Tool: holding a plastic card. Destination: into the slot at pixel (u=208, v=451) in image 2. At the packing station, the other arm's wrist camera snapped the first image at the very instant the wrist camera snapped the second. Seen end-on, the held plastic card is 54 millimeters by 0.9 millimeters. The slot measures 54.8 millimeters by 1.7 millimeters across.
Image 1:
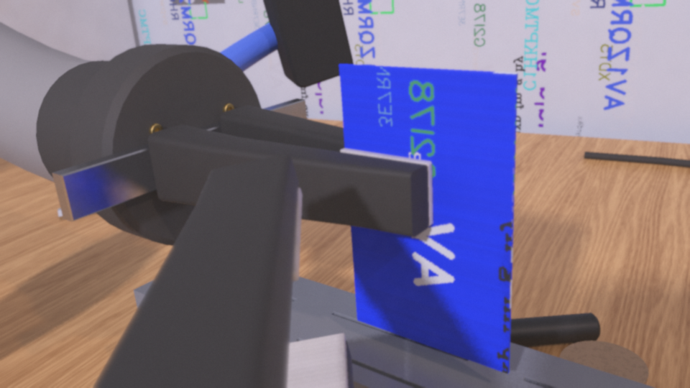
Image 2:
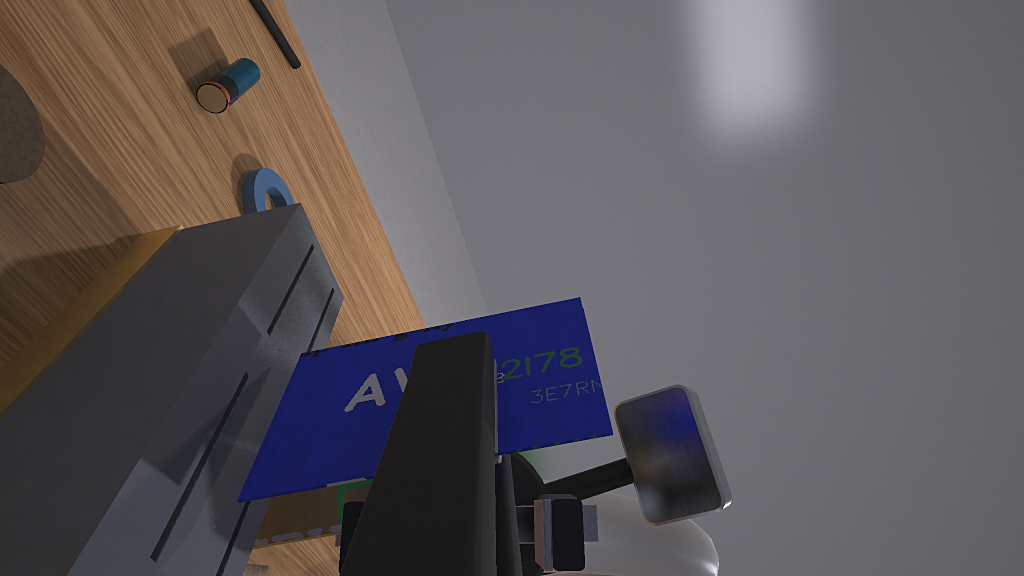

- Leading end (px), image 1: (427, 344)
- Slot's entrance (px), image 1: (395, 334)
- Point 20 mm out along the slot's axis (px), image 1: (392, 282)
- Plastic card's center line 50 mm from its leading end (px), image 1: (423, 195)
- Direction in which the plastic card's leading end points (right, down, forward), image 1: [0.07, 0.93, 0.35]
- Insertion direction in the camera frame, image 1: [0.07, 0.93, 0.35]
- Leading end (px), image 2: (274, 417)
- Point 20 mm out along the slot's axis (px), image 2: (289, 436)
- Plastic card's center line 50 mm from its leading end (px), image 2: (456, 382)
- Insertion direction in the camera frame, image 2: [-0.98, 0.20, 0.08]
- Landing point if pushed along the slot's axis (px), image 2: (249, 422)
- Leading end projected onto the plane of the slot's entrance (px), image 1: (427, 363)

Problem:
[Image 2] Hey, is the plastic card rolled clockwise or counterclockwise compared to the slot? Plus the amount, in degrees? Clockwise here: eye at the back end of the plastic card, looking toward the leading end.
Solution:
Clockwise, 1.1 degrees

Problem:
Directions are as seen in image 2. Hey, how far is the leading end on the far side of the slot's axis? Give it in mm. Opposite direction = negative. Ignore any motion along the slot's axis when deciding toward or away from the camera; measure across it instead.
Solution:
18.6

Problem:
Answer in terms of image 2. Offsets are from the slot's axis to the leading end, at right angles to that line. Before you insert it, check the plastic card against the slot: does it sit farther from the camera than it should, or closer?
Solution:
Farther
